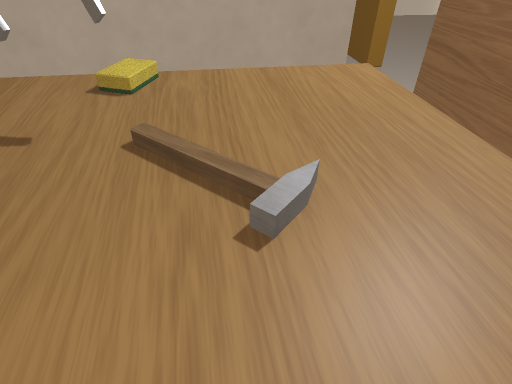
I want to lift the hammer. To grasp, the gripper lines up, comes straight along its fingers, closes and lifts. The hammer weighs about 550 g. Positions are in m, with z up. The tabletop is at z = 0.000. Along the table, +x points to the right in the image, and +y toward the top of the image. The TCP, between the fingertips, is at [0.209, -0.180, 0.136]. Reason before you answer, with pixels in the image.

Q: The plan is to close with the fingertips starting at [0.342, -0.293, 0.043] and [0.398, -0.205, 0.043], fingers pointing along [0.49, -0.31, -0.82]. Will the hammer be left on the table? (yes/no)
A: Open fingertips: [171, 155] and [231, 118]
Their height above the table: 0.043 m
Way in: clear.
Between the pads: nothing. They close 0.020 m short of it.
Answer: yes
